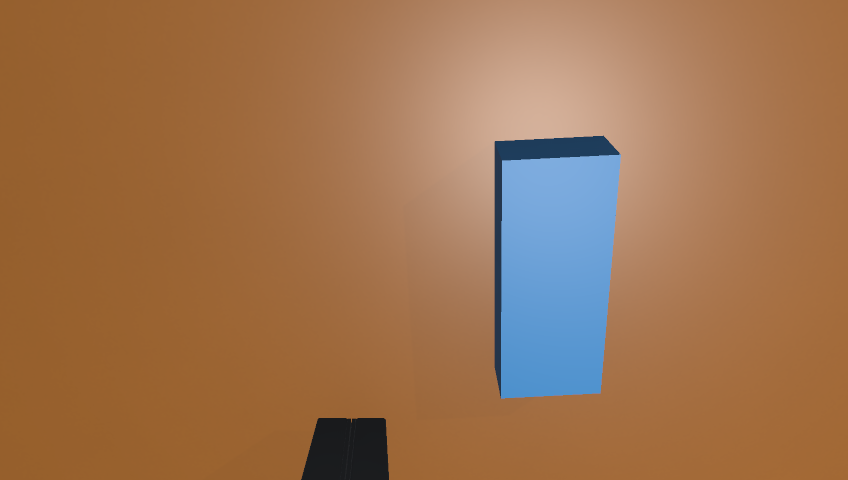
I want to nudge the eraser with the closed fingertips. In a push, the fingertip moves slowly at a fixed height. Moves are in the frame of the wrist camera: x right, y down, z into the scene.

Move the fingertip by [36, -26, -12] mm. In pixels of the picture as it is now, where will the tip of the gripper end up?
[529, 328]

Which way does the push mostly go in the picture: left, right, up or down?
right

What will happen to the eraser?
It slides, and turns counterclockwise by about 25° (seen from above).

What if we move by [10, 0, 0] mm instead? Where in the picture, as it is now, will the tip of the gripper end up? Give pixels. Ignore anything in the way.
[396, 443]
